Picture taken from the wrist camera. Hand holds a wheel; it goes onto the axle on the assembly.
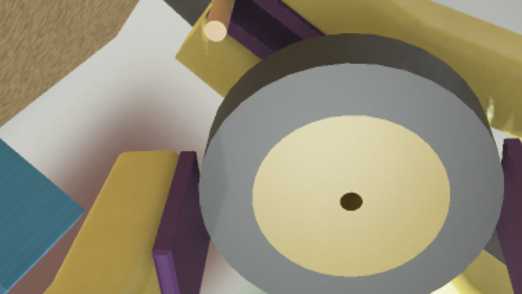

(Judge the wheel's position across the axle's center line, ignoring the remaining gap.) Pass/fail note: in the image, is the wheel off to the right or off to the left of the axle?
Off to the right
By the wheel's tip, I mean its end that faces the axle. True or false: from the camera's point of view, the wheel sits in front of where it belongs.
False
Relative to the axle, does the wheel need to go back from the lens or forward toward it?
Forward toward the lens, 19.6 mm.
